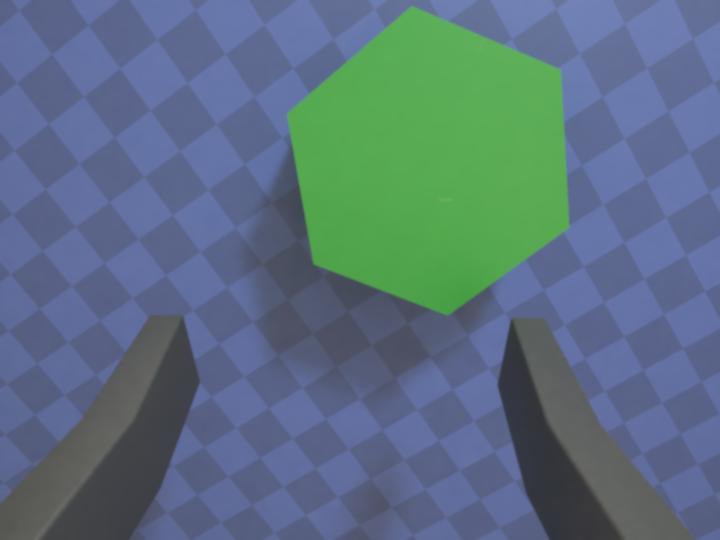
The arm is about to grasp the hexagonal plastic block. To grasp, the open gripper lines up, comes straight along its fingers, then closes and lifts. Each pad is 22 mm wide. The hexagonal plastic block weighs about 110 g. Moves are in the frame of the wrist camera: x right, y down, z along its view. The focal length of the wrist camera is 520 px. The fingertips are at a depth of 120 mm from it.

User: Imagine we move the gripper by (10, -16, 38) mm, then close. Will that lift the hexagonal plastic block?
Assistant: No.
